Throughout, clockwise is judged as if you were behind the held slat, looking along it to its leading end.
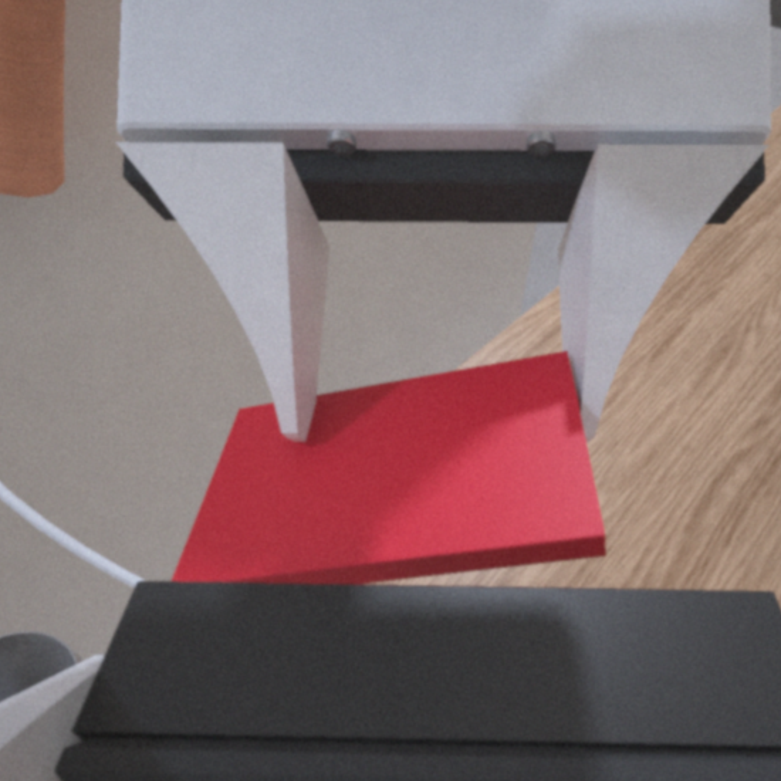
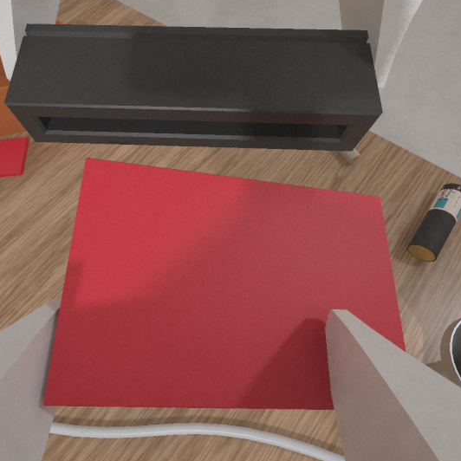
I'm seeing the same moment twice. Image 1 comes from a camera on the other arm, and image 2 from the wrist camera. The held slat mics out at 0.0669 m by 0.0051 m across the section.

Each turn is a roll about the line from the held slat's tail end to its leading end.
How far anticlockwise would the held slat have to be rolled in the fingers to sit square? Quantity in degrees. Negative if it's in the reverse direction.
13
